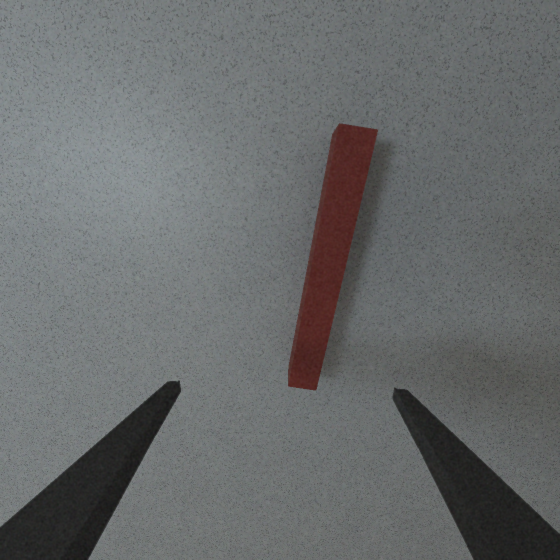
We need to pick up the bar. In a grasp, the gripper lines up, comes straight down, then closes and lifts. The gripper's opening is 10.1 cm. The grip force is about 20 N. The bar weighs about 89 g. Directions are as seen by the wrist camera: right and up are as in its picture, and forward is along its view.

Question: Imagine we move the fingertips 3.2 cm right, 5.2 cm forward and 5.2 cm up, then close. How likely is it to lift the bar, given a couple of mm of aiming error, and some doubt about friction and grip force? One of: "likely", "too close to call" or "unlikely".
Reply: too close to call

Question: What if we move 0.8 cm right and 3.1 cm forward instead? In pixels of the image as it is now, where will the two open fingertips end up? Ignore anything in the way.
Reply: (213, 363) and (382, 369)

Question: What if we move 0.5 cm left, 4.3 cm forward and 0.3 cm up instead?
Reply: (199, 352) and (355, 357)

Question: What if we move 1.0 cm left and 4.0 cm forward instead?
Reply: (189, 359) and (347, 364)

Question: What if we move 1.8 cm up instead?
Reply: (180, 348) and (393, 355)

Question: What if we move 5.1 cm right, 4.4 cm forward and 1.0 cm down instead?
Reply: (284, 373) and (441, 378)

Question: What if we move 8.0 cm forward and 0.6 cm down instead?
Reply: (220, 350) and (347, 354)

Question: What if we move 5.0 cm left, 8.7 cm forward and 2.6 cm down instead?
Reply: (162, 373) and (283, 377)
